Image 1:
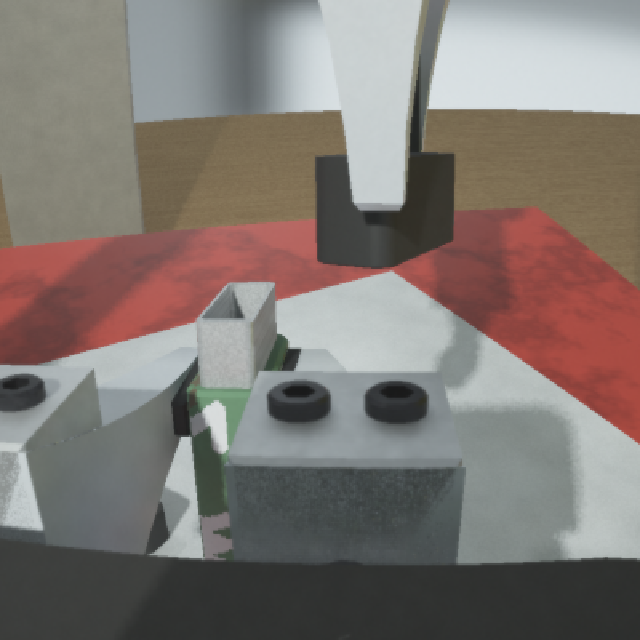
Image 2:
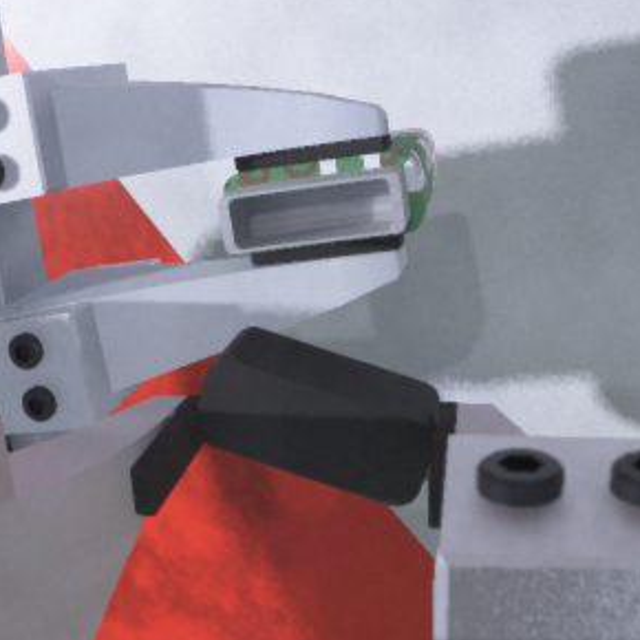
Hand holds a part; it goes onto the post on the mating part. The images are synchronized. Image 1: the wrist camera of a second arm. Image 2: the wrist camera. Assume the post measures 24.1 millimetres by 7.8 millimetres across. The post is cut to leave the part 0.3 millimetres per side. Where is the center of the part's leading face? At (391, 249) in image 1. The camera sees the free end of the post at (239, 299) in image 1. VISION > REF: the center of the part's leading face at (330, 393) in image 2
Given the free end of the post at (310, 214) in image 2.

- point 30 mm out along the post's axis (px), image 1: (233, 91)
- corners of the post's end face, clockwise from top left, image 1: (229, 282), (276, 281), (252, 322), (193, 322)
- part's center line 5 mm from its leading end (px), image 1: (391, 214)
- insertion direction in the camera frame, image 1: [0.01, 0.96, 0.27]
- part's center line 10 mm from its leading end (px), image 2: (317, 423)
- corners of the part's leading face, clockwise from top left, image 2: (239, 320), (446, 388), (419, 464), (219, 398)
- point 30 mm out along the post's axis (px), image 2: (257, 264)
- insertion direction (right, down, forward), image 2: [0.05, -0.33, 0.94]
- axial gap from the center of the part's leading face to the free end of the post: 0.007 m
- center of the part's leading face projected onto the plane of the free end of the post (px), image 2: (338, 374)
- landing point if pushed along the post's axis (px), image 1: (390, 299)
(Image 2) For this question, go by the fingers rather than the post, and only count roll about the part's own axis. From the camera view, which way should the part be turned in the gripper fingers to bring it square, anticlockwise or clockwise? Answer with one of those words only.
anticlockwise
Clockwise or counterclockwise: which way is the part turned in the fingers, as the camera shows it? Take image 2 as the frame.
clockwise
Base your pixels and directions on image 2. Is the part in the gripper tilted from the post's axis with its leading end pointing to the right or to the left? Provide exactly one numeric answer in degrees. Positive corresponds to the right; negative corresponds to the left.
0.0
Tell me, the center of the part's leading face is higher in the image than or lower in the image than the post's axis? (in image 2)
lower
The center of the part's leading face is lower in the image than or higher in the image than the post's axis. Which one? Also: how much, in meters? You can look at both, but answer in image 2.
0.022 m lower
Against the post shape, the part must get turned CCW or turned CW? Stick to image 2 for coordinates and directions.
CCW
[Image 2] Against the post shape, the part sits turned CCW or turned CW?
CW
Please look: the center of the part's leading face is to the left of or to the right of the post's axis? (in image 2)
right
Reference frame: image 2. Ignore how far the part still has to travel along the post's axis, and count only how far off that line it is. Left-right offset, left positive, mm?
-3 mm
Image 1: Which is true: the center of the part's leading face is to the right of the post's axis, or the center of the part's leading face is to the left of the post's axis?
right
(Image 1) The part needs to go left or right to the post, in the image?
Left
